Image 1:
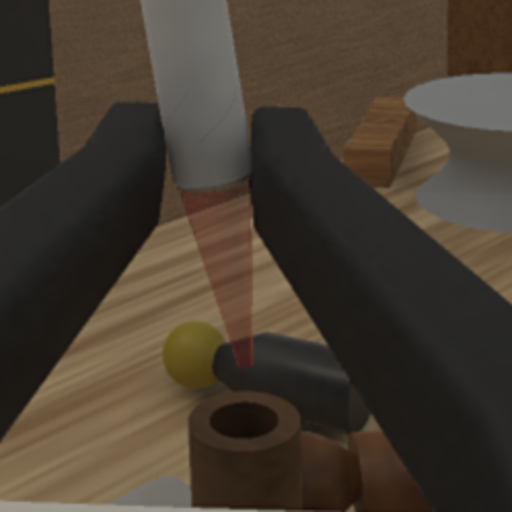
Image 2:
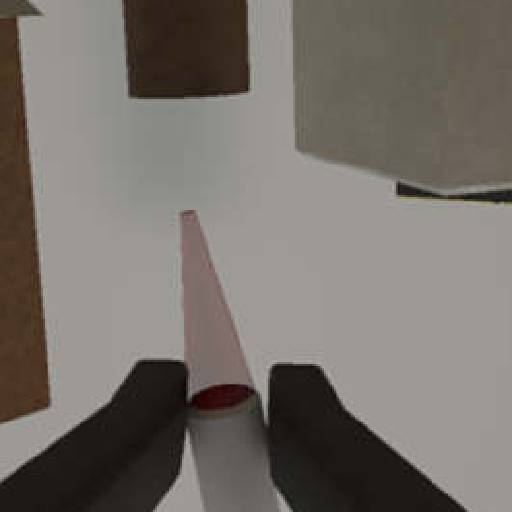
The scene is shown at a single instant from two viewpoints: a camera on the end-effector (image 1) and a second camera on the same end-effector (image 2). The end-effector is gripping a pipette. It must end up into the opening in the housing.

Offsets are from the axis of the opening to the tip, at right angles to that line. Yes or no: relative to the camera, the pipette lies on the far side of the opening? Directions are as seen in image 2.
No
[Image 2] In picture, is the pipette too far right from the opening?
No
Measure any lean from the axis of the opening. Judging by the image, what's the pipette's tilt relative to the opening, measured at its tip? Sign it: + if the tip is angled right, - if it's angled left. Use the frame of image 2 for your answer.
-7.4°
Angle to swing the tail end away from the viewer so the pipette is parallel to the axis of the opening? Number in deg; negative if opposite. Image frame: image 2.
-2.1
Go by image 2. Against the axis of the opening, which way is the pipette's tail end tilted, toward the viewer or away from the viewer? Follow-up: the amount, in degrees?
Away, 2.1°
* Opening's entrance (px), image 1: (244, 419)
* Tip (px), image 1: (245, 365)
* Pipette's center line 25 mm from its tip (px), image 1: (216, 191)
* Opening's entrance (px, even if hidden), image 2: (189, 93)
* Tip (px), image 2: (187, 212)
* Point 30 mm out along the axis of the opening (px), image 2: (199, 304)
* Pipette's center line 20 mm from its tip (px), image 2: (213, 353)
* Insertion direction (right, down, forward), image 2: [-0.04, -0.96, -0.28]
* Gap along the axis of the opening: 14.5 mm
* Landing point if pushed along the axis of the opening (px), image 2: (182, 100)
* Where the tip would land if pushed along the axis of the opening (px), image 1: (248, 460)
